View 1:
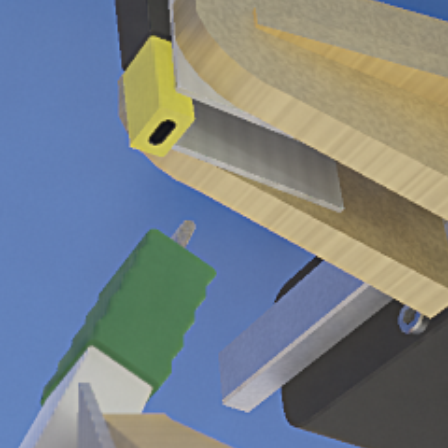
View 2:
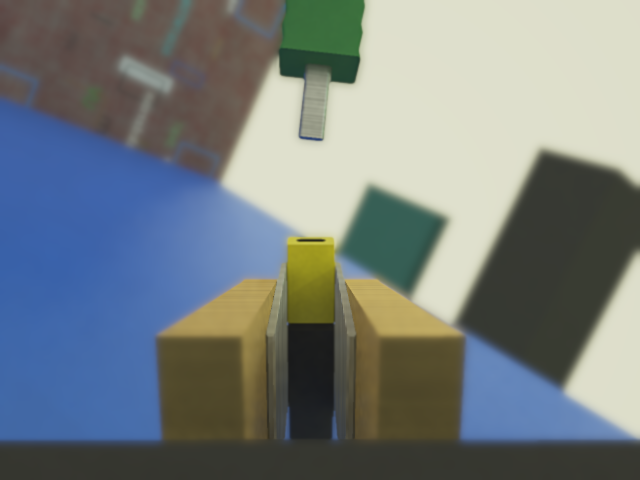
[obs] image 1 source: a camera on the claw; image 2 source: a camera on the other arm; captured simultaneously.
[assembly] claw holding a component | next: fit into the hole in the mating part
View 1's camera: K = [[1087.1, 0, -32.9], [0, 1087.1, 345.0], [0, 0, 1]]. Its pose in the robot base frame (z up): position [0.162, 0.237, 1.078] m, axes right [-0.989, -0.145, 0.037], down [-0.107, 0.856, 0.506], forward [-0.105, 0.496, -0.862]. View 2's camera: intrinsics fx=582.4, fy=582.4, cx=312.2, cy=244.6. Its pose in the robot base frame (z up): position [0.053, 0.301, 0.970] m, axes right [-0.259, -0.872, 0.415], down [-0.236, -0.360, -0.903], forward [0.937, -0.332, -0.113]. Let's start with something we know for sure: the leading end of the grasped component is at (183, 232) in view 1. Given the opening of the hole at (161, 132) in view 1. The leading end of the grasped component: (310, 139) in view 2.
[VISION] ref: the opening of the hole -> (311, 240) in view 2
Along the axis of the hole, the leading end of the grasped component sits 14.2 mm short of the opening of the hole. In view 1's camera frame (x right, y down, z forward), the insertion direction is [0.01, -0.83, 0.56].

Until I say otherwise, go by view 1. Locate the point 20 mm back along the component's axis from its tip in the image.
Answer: (126, 339)
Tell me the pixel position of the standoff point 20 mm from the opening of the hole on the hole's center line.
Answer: (180, 273)
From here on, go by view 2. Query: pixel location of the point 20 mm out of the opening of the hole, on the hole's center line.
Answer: (310, 93)
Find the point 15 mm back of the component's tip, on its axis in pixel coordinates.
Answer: (321, 38)
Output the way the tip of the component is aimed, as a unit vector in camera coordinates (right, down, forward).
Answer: [-0.10, 0.97, -0.22]
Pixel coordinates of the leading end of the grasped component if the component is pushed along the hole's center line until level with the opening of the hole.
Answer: (311, 242)
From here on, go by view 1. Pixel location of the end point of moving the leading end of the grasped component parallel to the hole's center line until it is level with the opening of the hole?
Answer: (170, 135)
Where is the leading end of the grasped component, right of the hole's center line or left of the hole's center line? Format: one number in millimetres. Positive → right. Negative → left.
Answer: 1
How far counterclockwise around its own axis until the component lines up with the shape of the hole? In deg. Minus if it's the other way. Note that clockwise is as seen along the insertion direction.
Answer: -1
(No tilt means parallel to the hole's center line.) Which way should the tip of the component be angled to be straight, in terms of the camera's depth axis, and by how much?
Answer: Toward the camera, 23°
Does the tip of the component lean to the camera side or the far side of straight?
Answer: It leans to the far side, by 23°.
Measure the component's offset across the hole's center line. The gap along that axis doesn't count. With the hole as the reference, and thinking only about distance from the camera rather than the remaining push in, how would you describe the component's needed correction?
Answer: Closer to the camera
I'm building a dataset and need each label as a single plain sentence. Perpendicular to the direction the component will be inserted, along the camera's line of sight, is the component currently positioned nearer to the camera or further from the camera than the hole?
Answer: It is positioned further from the camera.
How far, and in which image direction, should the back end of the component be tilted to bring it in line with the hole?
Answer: 19° to the right
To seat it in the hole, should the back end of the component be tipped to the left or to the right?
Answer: right
